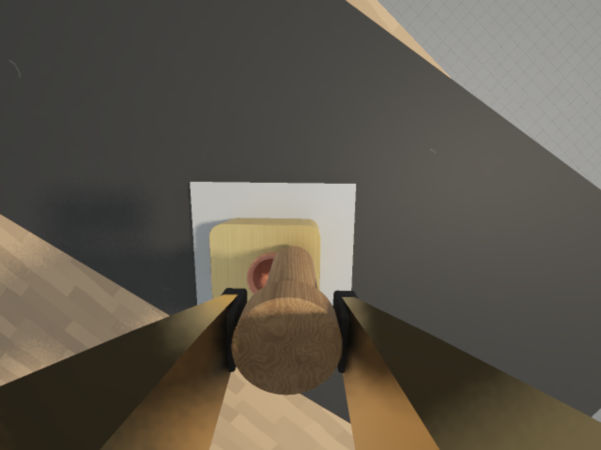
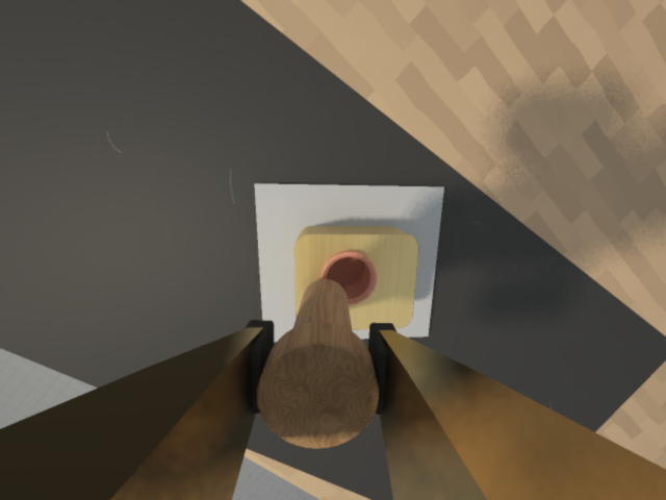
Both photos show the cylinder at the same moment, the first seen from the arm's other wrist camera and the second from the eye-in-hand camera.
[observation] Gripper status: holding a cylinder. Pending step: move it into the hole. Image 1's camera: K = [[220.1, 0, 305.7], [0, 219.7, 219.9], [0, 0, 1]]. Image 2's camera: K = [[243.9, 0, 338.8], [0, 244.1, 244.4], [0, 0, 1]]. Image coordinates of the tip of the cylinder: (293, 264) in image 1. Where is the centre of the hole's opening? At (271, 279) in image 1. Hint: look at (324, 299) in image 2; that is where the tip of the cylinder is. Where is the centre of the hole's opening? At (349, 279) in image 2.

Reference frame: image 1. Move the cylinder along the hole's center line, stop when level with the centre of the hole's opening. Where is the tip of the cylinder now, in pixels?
(293, 263)
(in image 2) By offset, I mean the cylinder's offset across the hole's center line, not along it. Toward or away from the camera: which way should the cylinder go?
Toward the camera
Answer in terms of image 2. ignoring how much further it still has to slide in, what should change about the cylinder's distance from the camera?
make it closer
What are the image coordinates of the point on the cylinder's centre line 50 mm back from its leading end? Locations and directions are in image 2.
(320, 358)
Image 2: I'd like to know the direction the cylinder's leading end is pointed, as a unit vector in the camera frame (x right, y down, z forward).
[-0.03, -0.18, 0.98]
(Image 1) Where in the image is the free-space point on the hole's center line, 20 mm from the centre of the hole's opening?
(265, 294)
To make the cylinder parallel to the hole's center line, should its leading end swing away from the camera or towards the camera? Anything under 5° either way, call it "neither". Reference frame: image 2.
neither
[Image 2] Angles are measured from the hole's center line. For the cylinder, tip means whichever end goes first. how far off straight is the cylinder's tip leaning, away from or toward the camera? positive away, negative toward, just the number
+3°
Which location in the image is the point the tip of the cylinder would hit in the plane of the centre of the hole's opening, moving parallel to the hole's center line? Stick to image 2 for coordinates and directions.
(324, 297)
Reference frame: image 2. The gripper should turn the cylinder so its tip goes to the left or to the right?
So the tip goes to the left.
